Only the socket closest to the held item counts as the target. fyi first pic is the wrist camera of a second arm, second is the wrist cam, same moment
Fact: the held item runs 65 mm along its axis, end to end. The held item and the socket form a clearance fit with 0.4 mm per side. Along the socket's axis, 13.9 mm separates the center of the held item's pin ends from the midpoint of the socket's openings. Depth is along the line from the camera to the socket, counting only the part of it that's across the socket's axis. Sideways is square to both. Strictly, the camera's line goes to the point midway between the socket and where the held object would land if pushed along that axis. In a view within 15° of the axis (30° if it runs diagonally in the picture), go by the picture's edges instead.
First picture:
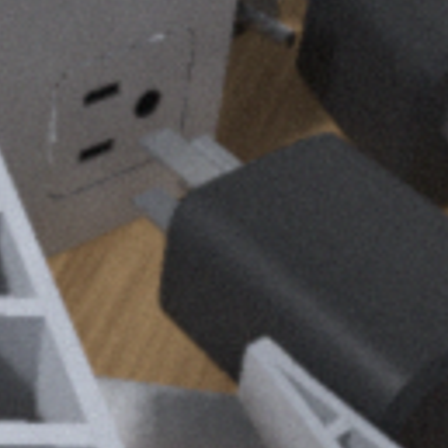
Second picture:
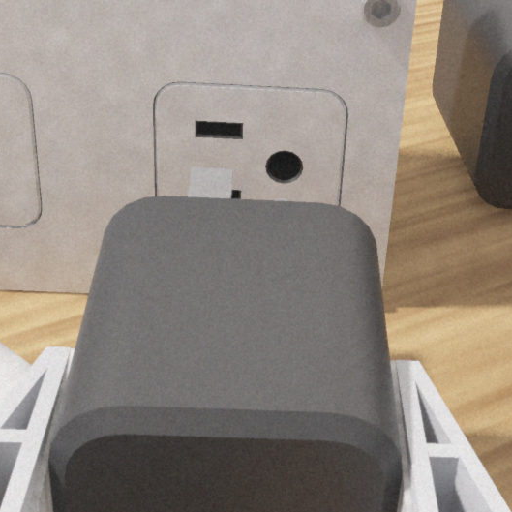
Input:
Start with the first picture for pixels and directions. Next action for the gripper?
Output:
It's lined up and straight, so guide it straight in.
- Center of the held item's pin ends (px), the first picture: (170, 155)
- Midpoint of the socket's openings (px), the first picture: (121, 113)
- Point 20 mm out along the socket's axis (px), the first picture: (194, 175)
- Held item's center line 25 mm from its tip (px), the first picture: (272, 240)
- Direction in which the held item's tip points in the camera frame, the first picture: [-0.56, -0.46, 0.68]
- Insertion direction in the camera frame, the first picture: [-0.56, -0.47, 0.68]
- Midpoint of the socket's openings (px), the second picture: (249, 165)
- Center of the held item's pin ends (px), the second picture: (245, 208)
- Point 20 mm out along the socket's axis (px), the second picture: (244, 230)
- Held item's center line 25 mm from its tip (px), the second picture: (238, 302)
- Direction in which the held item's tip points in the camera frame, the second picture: [-0.02, -0.57, 0.82]
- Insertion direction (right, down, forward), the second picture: [-0.02, -0.58, 0.82]
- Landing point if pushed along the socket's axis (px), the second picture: (247, 164)
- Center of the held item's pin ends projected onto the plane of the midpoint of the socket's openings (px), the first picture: (121, 113)
